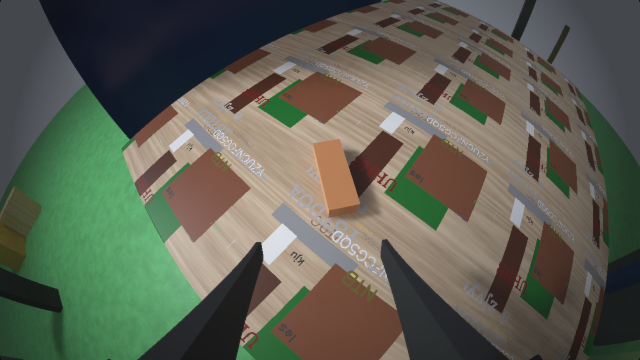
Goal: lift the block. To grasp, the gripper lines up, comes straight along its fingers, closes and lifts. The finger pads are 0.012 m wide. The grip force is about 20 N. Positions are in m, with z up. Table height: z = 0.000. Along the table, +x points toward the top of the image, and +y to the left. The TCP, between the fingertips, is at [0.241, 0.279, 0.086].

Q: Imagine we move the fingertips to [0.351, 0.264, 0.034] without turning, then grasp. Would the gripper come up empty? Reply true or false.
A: true
